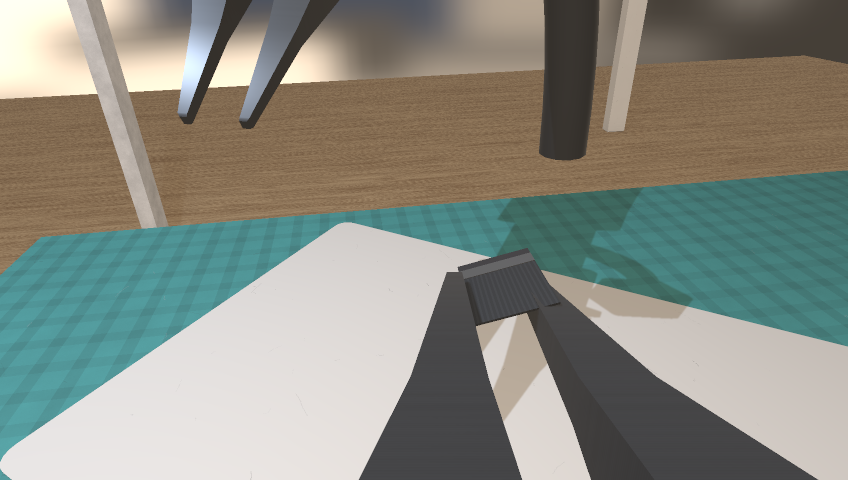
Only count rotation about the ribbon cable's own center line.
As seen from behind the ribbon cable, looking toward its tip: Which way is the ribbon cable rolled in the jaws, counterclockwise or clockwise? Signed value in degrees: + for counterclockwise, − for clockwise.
17
